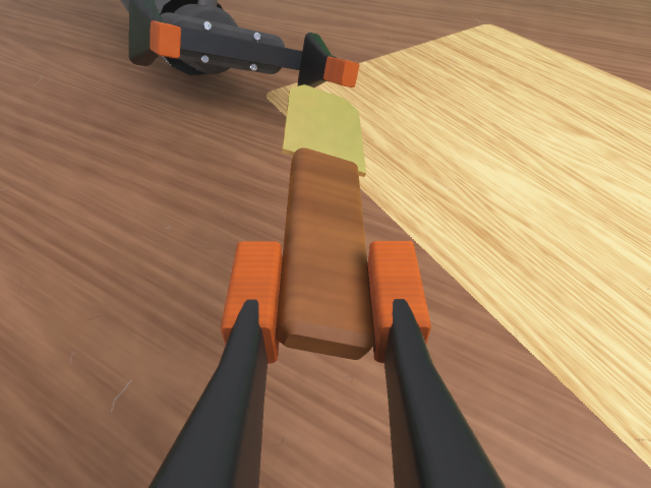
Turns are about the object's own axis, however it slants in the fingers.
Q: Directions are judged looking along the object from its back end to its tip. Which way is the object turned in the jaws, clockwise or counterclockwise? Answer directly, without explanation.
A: Clockwise
